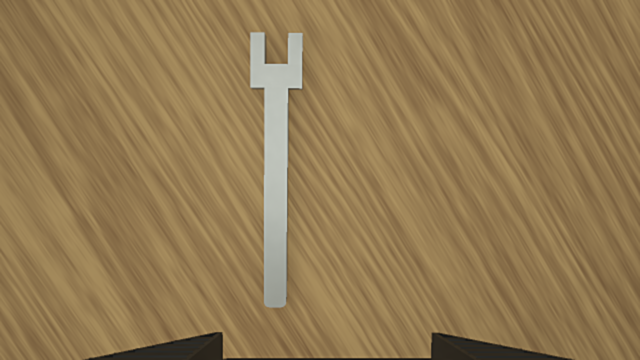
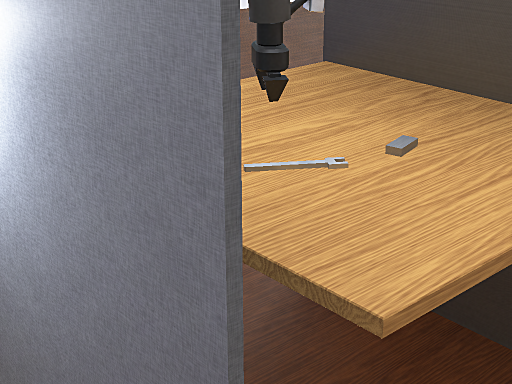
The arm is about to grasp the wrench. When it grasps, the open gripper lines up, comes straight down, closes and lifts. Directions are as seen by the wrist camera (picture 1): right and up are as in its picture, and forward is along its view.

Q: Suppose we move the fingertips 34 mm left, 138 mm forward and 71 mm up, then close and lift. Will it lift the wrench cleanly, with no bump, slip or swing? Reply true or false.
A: true
